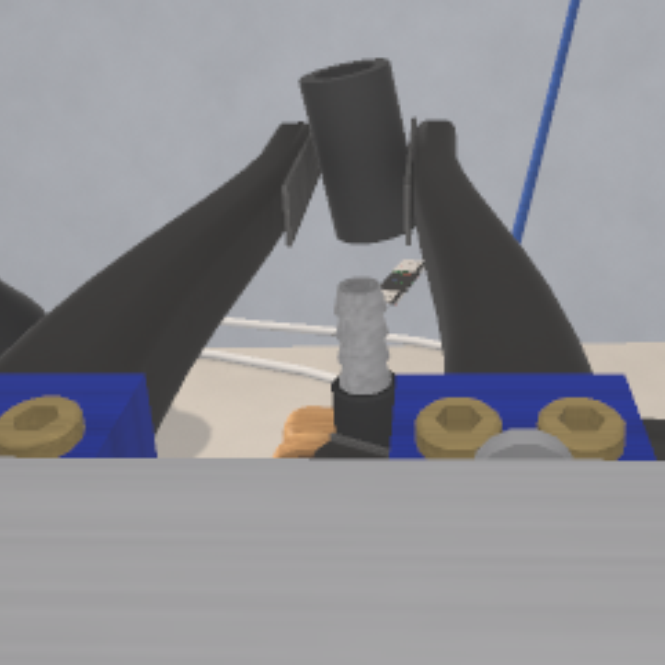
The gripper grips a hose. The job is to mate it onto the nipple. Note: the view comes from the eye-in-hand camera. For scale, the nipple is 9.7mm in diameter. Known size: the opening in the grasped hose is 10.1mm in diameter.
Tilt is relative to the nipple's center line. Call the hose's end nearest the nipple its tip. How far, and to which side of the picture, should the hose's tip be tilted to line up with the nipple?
9° to the left
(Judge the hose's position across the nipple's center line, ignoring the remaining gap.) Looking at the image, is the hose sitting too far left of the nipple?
No
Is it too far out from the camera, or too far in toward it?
Too far in toward the camera, 4.0 mm.
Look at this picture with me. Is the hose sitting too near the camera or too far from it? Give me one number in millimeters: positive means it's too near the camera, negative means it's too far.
+4.0 mm
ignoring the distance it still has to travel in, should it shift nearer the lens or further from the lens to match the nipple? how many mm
further from the lens, 4.0 mm
